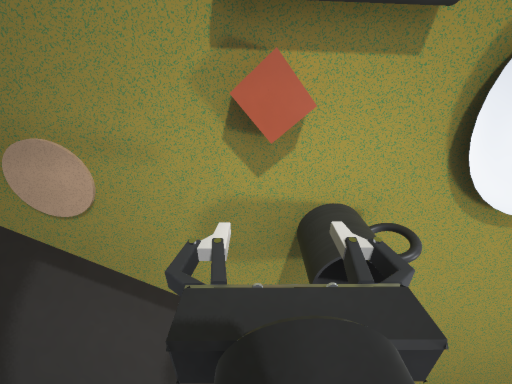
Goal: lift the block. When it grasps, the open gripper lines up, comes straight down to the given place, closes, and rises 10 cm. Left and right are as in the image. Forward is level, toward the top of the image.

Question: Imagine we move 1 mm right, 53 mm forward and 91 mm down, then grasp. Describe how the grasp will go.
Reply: It slips out as the fingers close.

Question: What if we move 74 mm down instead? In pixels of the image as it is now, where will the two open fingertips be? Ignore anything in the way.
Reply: (237, 185) and (308, 184)

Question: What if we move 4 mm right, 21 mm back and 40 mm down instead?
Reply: (240, 221) and (317, 220)
